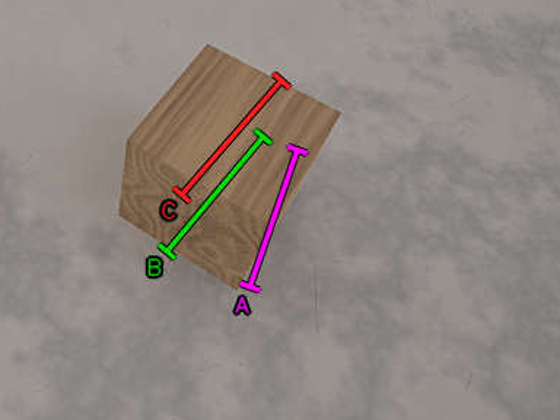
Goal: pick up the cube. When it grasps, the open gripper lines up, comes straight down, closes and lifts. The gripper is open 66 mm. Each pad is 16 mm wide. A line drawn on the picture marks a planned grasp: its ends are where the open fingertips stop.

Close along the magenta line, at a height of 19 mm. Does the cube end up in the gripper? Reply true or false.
true
